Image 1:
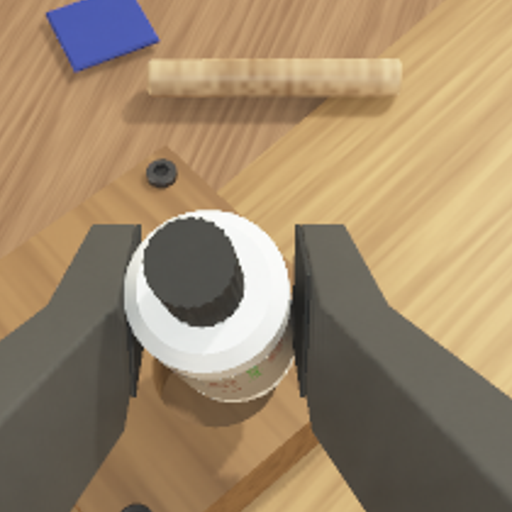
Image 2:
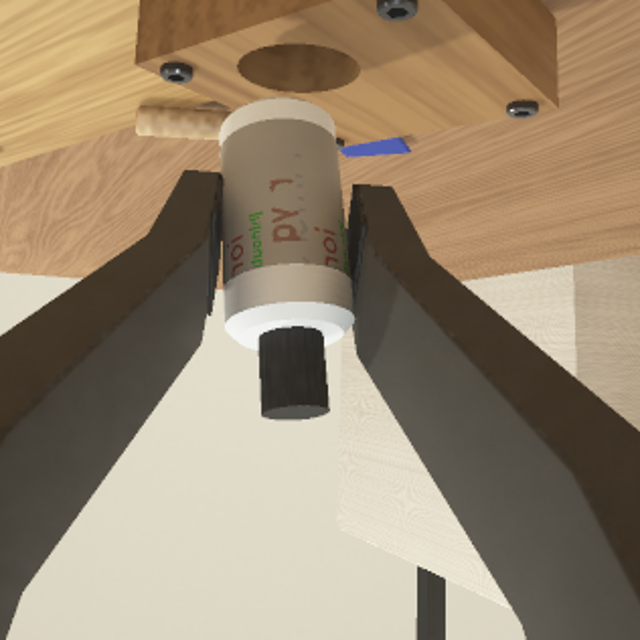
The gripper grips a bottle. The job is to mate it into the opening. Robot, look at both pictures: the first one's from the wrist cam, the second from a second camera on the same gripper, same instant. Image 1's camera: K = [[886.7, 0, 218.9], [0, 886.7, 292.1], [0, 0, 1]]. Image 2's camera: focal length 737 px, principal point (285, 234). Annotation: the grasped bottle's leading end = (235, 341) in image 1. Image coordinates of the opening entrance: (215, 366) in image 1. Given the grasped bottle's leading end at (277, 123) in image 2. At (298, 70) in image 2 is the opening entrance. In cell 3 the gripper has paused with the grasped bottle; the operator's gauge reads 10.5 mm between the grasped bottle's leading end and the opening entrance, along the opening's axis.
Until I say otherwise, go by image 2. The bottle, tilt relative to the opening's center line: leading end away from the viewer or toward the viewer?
away
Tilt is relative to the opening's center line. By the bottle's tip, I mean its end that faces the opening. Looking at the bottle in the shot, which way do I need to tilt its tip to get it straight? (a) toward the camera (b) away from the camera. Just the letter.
a
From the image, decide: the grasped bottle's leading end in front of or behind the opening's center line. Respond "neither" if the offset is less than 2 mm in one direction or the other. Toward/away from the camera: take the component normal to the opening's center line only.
neither
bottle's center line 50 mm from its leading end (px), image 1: (191, 266)
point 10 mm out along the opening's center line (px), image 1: (213, 342)
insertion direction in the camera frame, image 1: [0.03, 0.48, 0.88]
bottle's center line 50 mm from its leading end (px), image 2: (294, 398)
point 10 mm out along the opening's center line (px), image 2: (296, 122)
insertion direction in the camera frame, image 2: [0.04, -0.98, 0.18]
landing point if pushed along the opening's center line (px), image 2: (279, 69)
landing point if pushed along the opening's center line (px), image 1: (236, 366)
